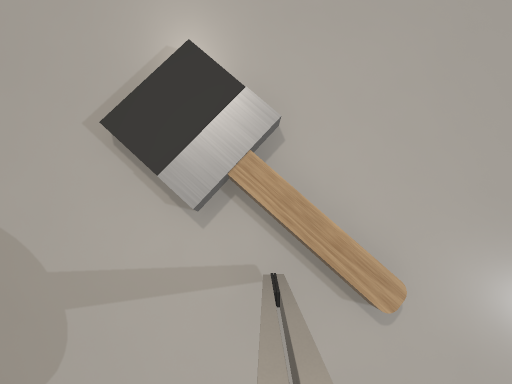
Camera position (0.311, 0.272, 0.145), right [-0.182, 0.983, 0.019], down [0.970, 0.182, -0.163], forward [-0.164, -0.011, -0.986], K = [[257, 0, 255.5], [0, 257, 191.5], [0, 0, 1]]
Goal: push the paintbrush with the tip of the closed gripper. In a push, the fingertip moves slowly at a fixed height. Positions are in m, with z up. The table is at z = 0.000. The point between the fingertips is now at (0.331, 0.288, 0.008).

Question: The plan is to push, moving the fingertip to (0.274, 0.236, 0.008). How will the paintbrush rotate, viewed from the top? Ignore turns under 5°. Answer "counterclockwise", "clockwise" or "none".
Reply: clockwise

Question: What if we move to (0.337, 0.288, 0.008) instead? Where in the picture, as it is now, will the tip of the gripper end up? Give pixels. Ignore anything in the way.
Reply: (271, 292)

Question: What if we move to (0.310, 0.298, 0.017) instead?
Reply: (302, 243)

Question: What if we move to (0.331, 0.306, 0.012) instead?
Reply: (310, 288)
